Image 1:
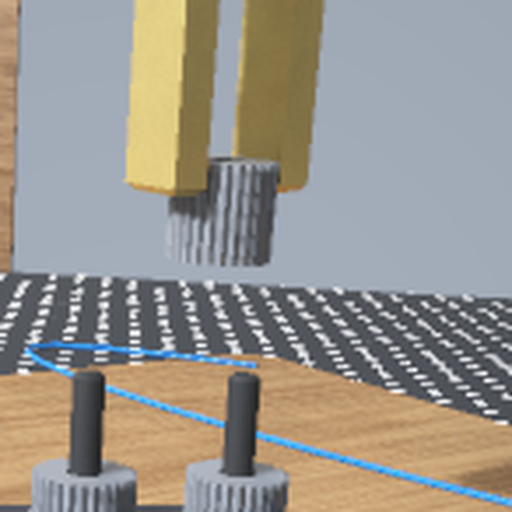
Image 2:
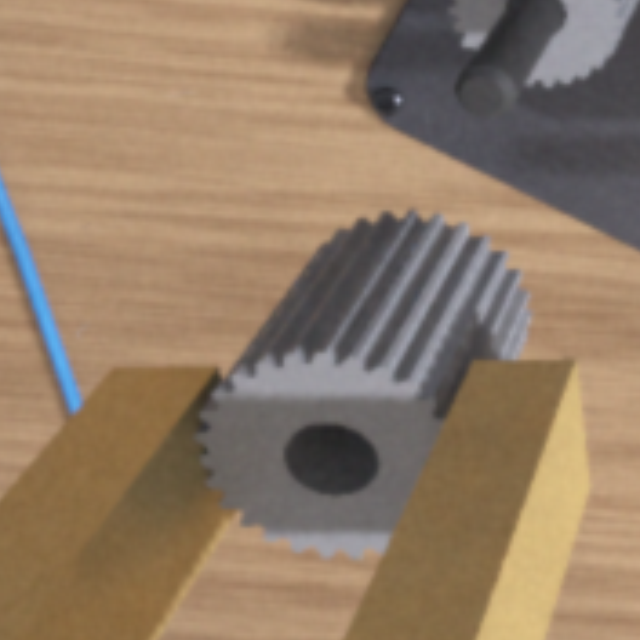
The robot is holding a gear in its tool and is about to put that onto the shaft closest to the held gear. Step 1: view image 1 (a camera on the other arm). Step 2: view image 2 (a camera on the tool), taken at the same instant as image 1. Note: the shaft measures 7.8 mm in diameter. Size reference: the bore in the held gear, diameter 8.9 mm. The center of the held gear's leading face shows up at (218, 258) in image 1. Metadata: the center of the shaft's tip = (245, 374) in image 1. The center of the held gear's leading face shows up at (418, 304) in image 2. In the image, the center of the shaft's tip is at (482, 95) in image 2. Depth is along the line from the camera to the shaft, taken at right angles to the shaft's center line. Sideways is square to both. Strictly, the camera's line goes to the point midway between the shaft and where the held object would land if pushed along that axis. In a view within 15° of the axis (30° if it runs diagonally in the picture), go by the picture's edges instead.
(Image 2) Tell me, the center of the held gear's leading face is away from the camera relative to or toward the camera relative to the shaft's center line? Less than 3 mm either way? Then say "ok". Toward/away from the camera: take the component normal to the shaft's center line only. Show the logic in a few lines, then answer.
Image 2: leading end at (418, 304), shaft at (482, 95)
Image 1: leading end at (218, 258), shaft at (245, 374)
Let g be the gap along the axis, d the offset away from image 2's camera, and s the offset to the right in image 2
s ≈ 6.2 mm
In image 2 it looks 23.1 mm out along the axis: 0.57 g + 0.82 d - 0.03 s = 23.1
In image 1 it looks 27.1 mm out along the axis: 0.98 g + 0.2 d - 0.05 s = 27.1
Solving: g = 25.8 mm, d = 10.4 mm
Answer: Away
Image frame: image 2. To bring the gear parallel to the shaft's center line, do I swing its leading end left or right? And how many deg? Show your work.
Leading end at (418, 304)
20 mm back along its center line: (344, 435)
If it were straight, that would be at (343, 439)
The difference has a component of 0.1 px left
At about 10.46 px/mm, that's 0.1 / 10.46 = 0.0 mm
Its back end leans asin(0.0 / 20) = 0° that way
Answer: 0°
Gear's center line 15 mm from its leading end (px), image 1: (222, 194)
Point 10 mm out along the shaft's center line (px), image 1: (248, 333)
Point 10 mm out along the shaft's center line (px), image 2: (455, 137)
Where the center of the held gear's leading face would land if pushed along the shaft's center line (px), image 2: (491, 174)
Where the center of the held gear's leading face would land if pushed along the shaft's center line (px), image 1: (210, 365)
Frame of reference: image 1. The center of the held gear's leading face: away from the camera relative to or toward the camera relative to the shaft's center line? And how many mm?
8.3 mm away
